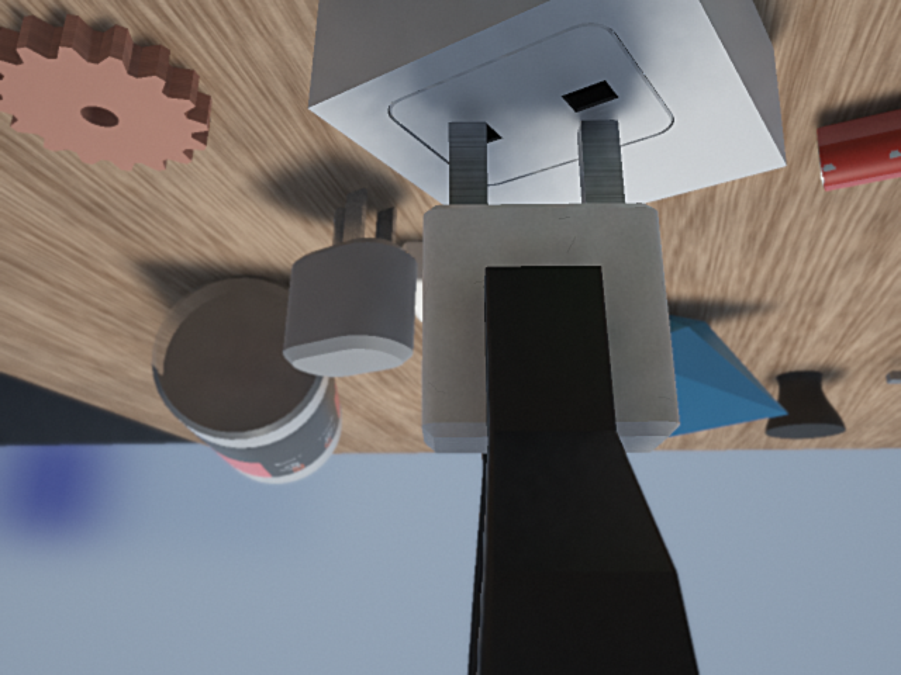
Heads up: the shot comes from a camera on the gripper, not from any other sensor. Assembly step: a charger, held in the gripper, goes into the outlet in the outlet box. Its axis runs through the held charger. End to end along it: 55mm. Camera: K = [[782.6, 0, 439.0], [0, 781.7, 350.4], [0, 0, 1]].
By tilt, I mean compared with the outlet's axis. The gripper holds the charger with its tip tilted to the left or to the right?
The tip is tilted to the left.
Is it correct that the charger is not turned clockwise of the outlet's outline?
No
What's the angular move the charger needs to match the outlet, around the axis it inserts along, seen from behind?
34 degrees counterclockwise
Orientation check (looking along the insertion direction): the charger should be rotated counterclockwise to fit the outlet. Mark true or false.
True
